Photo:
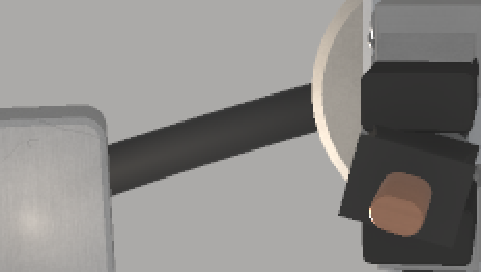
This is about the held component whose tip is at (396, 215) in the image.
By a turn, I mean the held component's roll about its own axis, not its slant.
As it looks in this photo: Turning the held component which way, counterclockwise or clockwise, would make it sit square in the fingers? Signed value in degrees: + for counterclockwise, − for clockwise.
15.3
